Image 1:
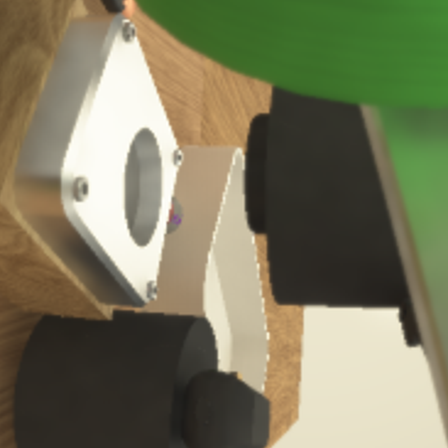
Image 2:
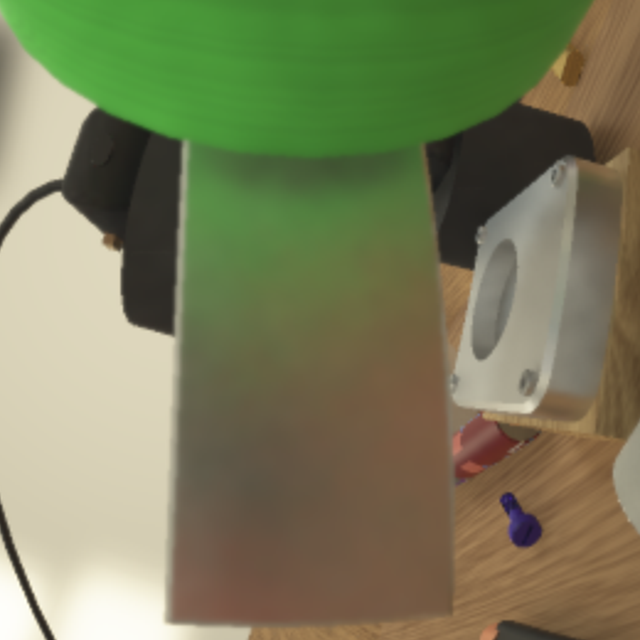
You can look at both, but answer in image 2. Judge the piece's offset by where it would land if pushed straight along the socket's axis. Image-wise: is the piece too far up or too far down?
Too far up

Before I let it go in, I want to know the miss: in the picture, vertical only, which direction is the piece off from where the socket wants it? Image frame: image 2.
Up

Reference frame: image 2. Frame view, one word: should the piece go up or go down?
down

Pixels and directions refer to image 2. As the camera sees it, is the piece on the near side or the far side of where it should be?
the near side

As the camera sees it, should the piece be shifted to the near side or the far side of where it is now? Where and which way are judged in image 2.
the far side

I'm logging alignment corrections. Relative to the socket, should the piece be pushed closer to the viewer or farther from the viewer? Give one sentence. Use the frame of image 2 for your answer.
It should be pushed farther from the viewer.
